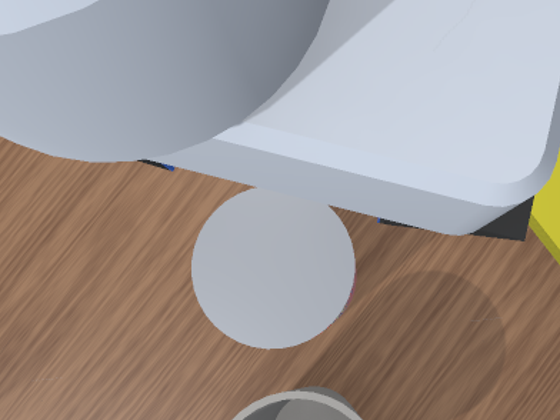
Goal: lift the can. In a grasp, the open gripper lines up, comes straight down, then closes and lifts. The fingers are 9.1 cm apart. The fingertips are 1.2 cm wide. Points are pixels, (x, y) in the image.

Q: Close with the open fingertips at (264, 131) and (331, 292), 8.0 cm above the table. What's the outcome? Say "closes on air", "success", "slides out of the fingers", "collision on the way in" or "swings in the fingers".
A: collision on the way in
